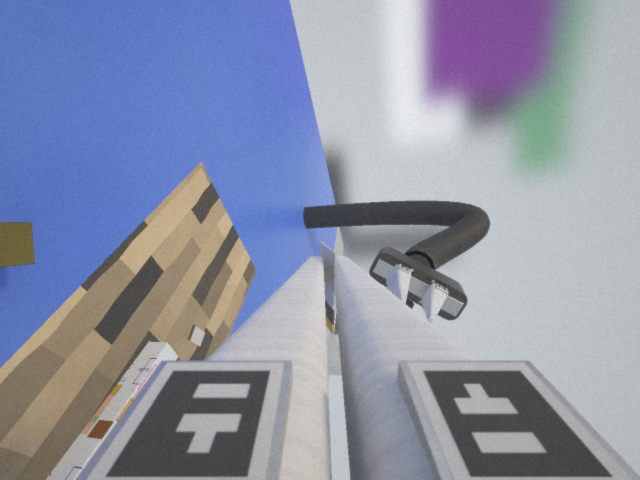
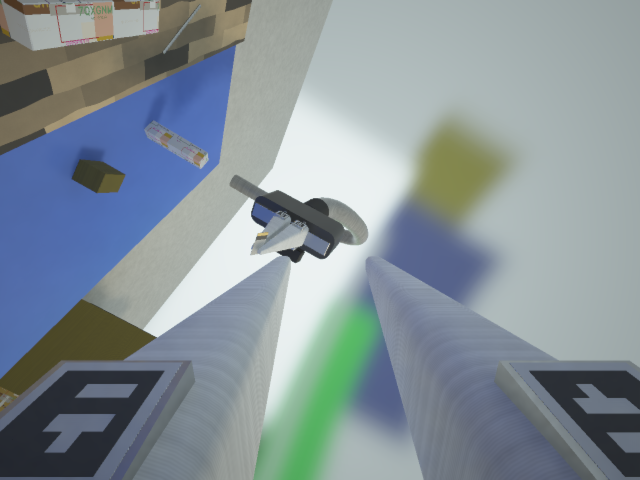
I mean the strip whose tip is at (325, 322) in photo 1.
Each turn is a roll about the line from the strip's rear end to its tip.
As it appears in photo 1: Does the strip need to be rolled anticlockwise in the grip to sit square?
no
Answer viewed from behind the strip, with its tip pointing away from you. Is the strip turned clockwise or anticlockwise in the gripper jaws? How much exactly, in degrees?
anticlockwise, 17°
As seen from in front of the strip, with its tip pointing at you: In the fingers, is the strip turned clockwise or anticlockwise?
clockwise
